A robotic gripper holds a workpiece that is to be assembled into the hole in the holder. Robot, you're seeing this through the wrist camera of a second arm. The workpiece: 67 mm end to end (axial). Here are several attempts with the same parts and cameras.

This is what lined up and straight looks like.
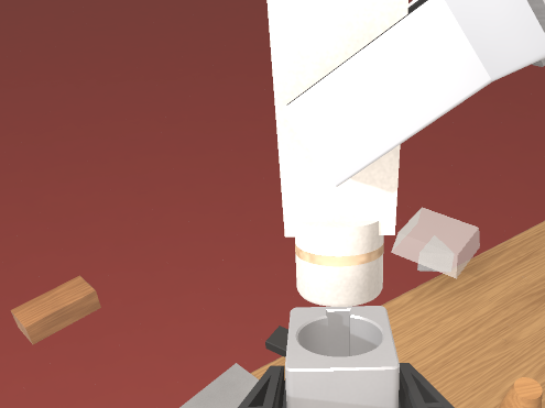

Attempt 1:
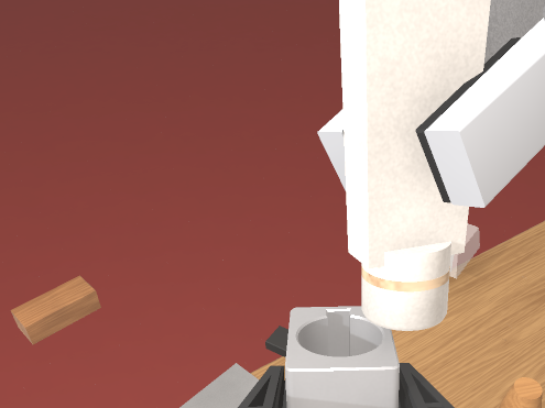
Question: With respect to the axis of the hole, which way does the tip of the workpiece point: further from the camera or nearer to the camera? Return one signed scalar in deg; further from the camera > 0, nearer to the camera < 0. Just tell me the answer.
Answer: 0.0

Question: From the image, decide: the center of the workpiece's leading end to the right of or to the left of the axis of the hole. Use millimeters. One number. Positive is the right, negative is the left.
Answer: 13.8

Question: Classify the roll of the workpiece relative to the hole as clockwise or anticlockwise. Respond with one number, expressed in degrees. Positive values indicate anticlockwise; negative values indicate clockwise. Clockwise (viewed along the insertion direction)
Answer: 21.0

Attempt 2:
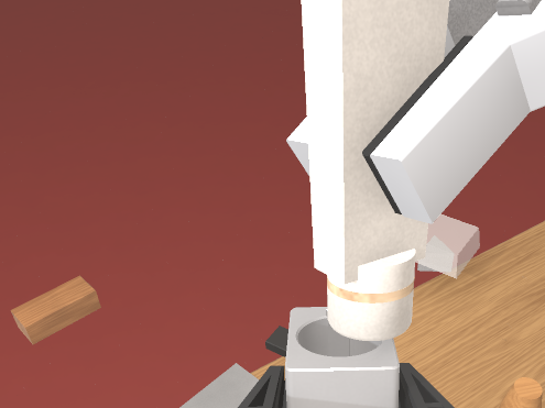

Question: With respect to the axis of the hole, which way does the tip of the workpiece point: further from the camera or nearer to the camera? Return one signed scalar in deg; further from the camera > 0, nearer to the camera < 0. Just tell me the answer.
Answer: 1.6

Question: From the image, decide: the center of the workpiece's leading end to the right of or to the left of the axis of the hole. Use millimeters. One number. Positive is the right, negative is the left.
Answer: 6.4

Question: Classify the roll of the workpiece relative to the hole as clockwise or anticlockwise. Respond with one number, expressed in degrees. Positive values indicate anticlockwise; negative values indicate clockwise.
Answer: 36.0

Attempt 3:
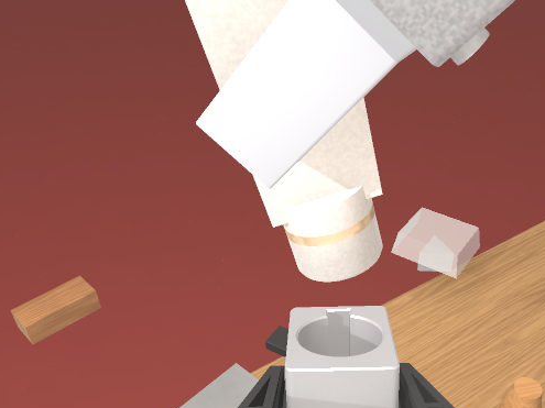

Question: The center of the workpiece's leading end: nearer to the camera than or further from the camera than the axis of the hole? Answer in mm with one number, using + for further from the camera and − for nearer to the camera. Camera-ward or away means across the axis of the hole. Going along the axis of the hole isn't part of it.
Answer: 0.0

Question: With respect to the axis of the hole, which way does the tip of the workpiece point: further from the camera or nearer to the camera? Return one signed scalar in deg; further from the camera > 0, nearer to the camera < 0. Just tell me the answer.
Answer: 11.8

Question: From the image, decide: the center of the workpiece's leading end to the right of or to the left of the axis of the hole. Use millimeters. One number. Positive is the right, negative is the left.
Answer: 0.2

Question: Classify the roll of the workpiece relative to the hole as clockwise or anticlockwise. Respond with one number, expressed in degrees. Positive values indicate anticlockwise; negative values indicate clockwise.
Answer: 6.7

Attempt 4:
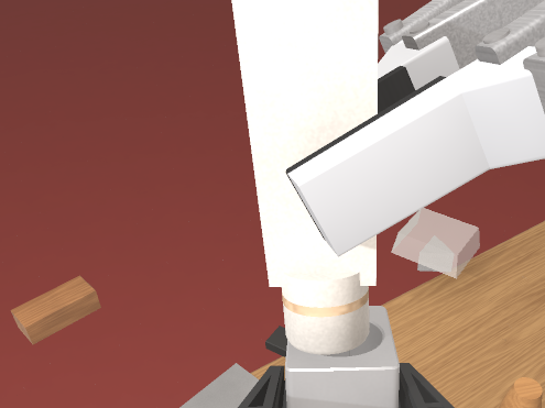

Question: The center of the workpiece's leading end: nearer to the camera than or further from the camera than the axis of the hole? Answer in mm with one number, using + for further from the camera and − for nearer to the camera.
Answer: -0.8

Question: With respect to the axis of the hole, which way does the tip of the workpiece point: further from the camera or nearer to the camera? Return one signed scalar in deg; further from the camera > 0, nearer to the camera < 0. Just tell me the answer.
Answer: 0.6

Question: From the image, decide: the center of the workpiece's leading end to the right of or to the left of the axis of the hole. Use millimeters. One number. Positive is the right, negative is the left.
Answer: -2.7

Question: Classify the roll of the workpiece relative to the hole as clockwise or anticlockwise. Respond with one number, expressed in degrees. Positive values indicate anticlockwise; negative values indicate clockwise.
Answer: -5.3

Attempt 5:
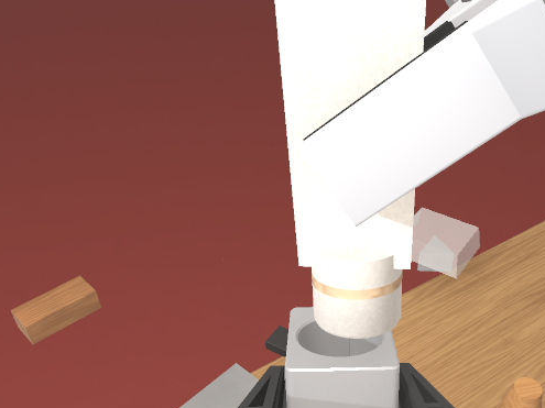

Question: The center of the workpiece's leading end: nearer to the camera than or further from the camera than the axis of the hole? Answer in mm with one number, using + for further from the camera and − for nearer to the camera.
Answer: -3.6

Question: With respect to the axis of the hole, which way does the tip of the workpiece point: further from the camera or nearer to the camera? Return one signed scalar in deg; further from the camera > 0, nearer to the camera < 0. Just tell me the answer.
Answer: 2.8

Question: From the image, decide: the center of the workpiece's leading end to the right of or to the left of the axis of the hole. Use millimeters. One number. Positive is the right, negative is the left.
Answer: 3.7

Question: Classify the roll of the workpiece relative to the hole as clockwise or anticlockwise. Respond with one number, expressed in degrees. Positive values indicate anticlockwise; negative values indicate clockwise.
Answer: -8.8

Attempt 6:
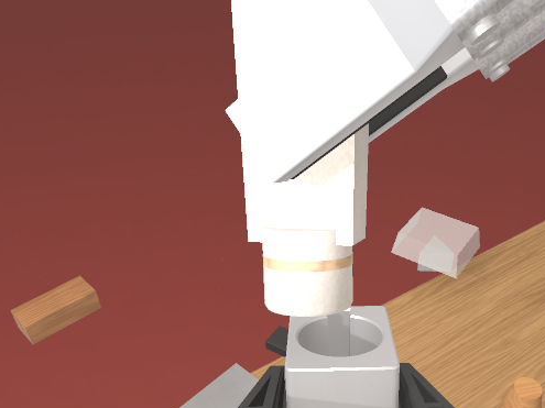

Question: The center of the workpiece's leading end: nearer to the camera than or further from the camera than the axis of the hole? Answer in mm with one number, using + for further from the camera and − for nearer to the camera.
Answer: -4.1

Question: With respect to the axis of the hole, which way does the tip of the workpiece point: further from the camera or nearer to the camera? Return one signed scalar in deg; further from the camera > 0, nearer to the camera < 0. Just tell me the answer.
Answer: -10.3

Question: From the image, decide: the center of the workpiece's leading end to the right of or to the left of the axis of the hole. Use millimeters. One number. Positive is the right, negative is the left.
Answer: -6.6

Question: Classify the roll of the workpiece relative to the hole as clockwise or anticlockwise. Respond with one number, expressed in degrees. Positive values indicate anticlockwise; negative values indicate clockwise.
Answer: -18.2

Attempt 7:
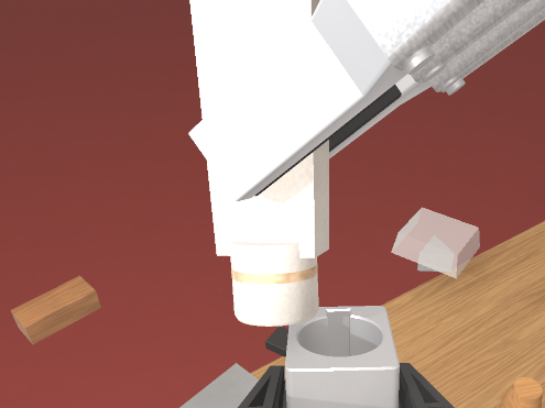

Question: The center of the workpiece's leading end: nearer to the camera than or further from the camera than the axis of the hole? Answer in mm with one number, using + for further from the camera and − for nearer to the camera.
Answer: 1.0

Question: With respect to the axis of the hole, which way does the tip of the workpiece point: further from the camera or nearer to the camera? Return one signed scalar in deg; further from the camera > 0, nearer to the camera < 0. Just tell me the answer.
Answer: -9.9

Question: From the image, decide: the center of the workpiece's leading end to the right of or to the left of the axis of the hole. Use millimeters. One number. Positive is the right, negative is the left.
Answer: -13.6

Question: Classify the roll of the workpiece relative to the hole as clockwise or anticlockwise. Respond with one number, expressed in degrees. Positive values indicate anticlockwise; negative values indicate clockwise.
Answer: -17.3
